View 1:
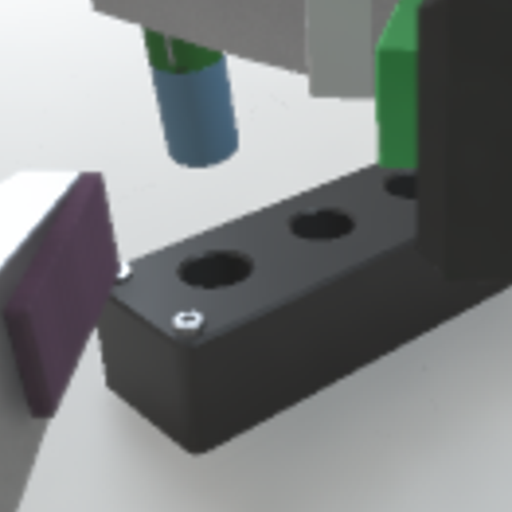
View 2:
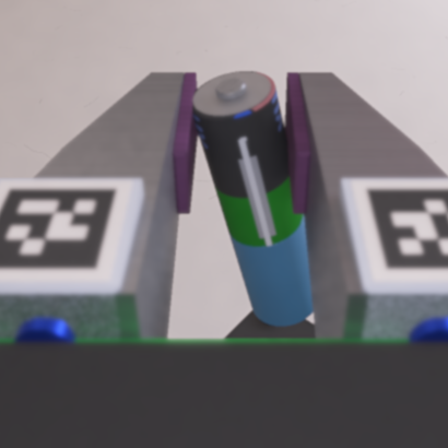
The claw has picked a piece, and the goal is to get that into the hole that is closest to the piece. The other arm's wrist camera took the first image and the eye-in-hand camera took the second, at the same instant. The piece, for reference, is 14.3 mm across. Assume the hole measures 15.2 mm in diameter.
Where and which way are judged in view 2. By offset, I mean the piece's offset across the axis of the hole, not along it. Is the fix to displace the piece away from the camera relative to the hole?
Yes

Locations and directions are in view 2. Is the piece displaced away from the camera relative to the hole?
No
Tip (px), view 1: (203, 147)

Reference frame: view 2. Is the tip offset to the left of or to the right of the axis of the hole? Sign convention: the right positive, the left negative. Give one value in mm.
-5

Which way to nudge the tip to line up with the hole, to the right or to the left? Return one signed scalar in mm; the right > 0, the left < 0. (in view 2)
5

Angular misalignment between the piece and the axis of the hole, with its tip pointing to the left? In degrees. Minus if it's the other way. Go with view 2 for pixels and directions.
-12
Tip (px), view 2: (285, 298)
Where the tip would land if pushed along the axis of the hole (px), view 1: (217, 280)
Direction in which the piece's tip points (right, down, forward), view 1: [0.00, 0.75, 0.66]
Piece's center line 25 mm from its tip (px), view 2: (261, 207)

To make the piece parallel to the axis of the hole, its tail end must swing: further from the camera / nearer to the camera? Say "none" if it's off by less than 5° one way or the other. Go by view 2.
none

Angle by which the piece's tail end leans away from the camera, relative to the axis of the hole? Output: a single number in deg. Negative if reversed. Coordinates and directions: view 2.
-2
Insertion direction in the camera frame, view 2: [0.00, 0.84, 0.54]
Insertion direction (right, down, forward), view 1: [-0.02, 0.87, 0.49]
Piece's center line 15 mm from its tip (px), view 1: (192, 85)
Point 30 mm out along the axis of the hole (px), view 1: (202, 143)
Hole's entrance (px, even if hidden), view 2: (301, 384)
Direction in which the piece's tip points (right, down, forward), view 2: [0.21, 0.82, 0.54]
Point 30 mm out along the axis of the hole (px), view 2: (309, 295)

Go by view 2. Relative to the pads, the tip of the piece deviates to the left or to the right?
Right
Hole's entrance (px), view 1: (215, 268)
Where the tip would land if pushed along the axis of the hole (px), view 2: (280, 391)
